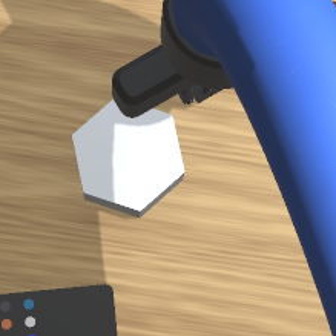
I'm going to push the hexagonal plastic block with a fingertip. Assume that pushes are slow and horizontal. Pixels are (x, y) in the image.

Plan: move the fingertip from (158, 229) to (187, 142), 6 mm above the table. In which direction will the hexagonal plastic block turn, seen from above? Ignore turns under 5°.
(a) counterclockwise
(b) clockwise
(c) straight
a
